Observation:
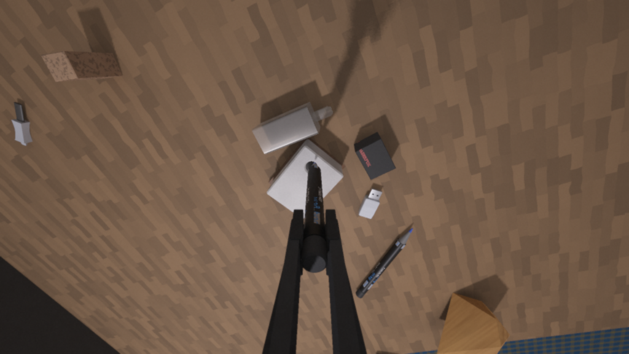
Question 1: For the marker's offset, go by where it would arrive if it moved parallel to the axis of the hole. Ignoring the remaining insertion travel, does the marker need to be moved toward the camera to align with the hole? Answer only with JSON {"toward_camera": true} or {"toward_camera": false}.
{"toward_camera": false}
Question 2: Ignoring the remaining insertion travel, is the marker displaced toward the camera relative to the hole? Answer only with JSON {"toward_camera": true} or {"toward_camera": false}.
{"toward_camera": true}
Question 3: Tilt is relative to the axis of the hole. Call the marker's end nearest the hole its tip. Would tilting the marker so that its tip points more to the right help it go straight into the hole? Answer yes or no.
yes
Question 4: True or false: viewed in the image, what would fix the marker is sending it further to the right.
False
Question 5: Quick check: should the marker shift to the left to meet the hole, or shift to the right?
It should shift to the left.
